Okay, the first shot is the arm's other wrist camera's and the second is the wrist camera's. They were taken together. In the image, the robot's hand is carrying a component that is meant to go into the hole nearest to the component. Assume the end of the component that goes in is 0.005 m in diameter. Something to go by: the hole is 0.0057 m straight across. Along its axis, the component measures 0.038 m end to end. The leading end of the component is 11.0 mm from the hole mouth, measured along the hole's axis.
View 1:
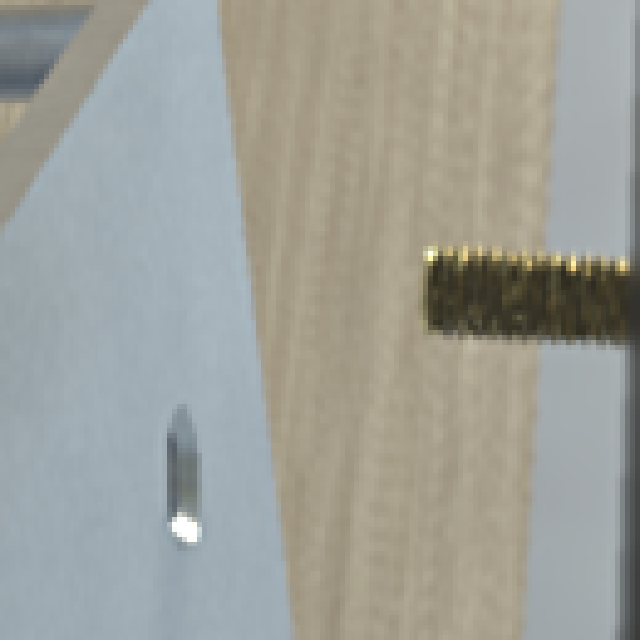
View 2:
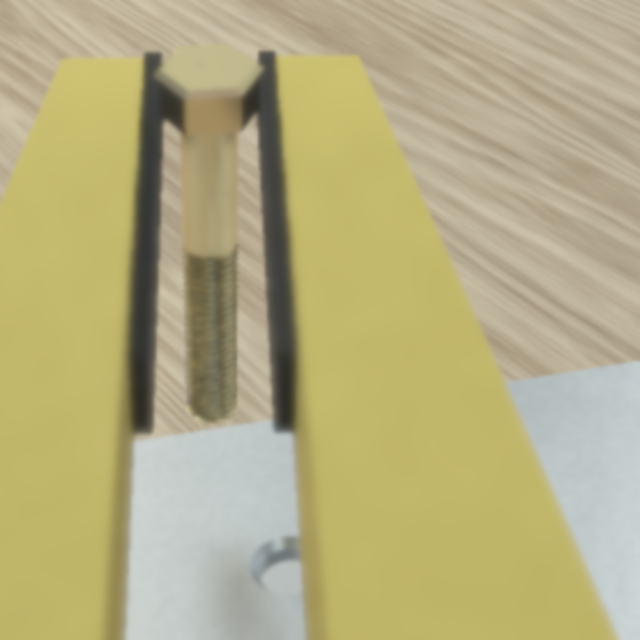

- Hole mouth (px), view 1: [183, 478]
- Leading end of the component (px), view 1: [428, 290]
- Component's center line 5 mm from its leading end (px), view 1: [525, 296]
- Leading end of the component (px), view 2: [211, 406]
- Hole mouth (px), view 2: [288, 564]
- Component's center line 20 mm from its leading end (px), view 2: [210, 242]
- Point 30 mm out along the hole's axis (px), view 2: [262, 309]
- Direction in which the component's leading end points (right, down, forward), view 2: [0.01, 0.81, 0.58]
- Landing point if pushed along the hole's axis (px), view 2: [222, 490]
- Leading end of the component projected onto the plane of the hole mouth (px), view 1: [213, 299]
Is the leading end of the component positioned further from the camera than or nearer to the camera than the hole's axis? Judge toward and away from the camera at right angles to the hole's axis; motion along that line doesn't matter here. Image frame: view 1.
Further
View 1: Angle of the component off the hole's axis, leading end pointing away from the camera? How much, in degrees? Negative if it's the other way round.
+2
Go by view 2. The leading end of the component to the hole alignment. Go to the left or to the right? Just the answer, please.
Right
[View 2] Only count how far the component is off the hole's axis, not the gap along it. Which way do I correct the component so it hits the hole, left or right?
right
